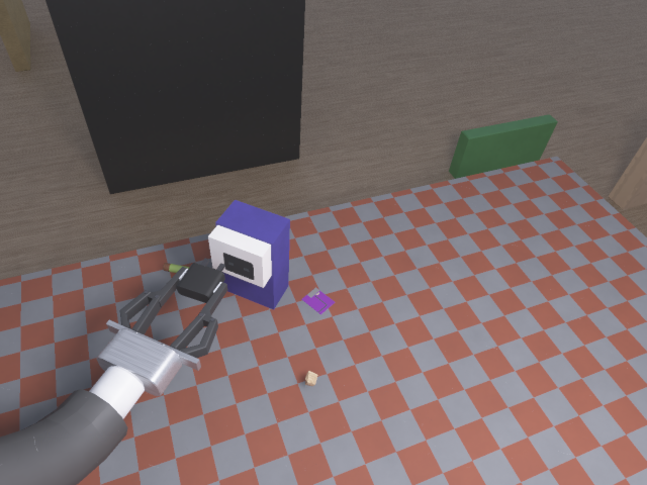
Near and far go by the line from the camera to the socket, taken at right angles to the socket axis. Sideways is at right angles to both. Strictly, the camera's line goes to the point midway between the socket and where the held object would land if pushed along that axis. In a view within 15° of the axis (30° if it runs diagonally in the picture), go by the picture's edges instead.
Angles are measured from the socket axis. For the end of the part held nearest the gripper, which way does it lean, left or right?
right
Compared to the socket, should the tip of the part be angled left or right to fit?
Right.
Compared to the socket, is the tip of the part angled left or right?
Left.
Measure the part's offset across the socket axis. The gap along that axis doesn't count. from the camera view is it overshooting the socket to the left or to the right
to the left
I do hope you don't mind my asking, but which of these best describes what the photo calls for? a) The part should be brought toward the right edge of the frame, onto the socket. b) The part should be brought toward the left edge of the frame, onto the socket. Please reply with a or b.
a
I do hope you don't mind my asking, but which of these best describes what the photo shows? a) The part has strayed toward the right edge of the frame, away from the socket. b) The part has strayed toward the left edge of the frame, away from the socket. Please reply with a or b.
b
